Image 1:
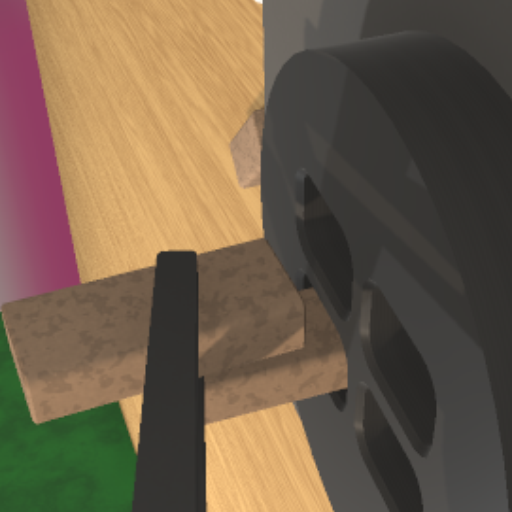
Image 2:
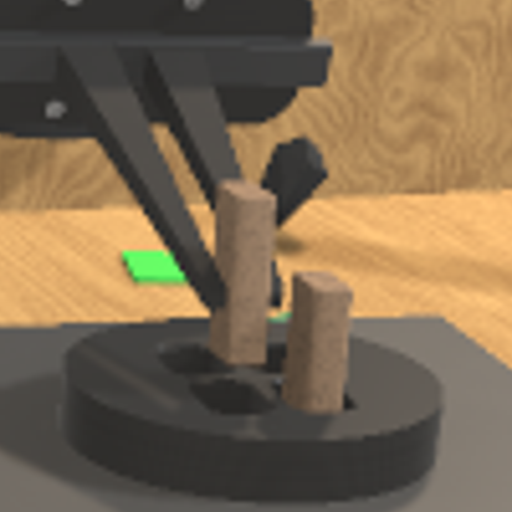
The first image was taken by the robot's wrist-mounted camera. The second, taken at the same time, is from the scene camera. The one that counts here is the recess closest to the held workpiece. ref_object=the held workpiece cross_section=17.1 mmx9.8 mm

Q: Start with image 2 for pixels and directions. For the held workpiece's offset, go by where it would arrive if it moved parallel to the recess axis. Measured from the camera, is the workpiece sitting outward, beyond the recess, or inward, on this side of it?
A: Outward
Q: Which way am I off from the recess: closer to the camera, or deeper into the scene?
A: Deeper into the scene.
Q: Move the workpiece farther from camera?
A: No
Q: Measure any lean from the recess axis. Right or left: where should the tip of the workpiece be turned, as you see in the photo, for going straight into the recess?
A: left
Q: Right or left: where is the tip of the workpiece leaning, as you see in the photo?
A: right
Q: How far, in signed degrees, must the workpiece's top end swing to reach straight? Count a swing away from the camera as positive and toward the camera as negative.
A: -2.6°
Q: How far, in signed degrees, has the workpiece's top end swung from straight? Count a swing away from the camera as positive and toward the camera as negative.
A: +2.6°
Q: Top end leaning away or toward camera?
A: away
